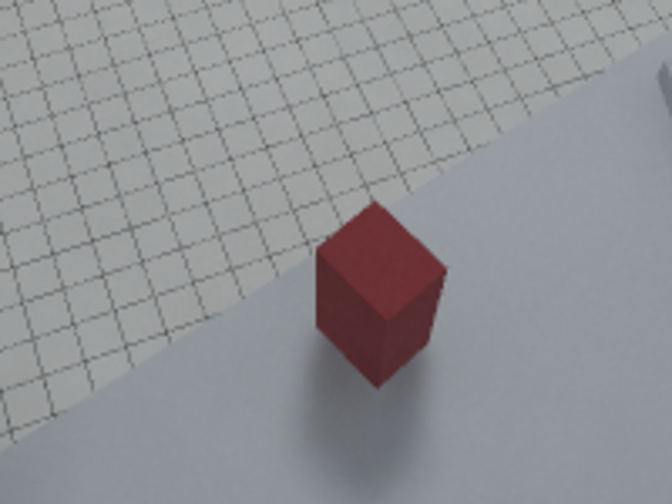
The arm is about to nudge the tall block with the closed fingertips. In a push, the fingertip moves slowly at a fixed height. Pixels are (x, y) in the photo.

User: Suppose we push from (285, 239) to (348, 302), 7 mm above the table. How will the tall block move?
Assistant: It slides along with almost no turn.
